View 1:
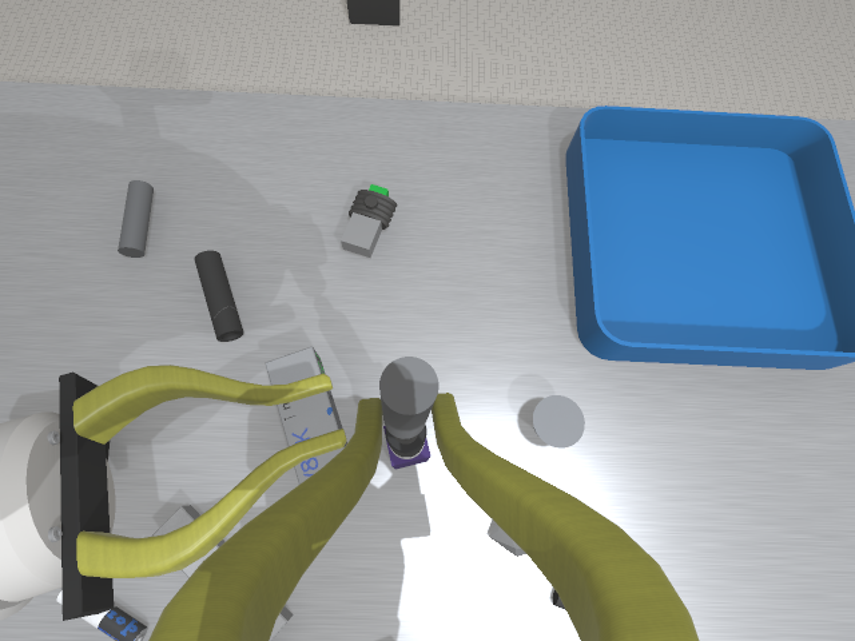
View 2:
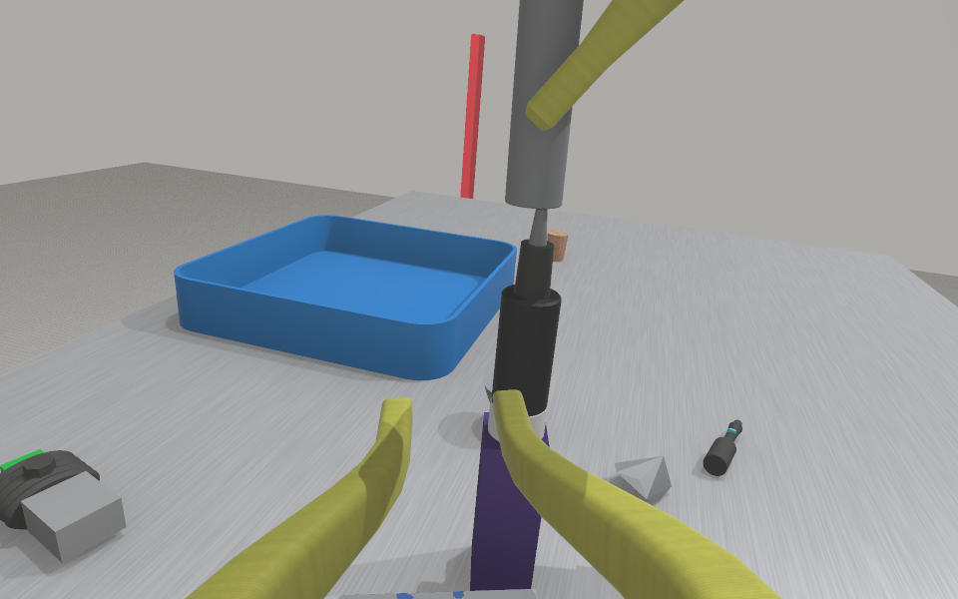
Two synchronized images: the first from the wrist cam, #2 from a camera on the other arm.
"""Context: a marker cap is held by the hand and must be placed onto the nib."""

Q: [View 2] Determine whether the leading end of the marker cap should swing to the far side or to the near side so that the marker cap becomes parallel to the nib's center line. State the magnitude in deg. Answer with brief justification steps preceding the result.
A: If it were straight, the marker cap would be seen about 78° from end-on
It's seen about 80° from end-on
Its back end leans 80 - 78 = 2° to the far side, so its leading end points to the near side
=> far side, 2°
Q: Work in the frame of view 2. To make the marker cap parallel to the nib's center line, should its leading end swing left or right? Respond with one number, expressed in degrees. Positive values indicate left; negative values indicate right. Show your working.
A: Leading end at [533, 203]
30 mm back along its center line: [545, 72]
If it were straight, that would be at [547, 72]
The difference has a component of 2.9 px left
At about 4.42 px/mm, that's 2.9 / 4.42 = 0.7 mm
Its back end leans asin(0.7 / 30) = 1° that way, so its leading end points right
=> +1
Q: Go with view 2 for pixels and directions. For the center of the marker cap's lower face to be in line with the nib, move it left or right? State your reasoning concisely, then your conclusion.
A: Leading end at [533, 203], nib at [541, 208]
Gap along the axis ≈ 1.0 mm
Pushed straight on, it lands at [532, 207]
Its miss has a component of 8.9 px left
Scale that way ≈ 4.1 px/mm
Offset = 8.9 / 4.1 = 2.2 mm
=> right
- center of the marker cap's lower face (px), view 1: [404, 417]
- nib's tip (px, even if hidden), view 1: [405, 424]
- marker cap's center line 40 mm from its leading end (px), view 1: [408, 391]
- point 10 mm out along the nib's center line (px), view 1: [405, 420]
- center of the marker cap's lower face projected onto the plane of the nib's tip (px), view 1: [405, 417]
